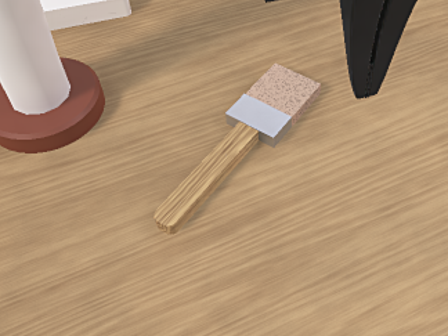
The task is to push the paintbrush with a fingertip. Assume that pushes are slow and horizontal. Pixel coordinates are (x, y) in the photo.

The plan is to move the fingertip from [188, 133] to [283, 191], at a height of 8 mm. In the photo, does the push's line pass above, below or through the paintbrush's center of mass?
Below it

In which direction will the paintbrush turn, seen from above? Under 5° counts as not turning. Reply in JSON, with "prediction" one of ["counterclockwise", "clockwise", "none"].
{"prediction": "counterclockwise"}
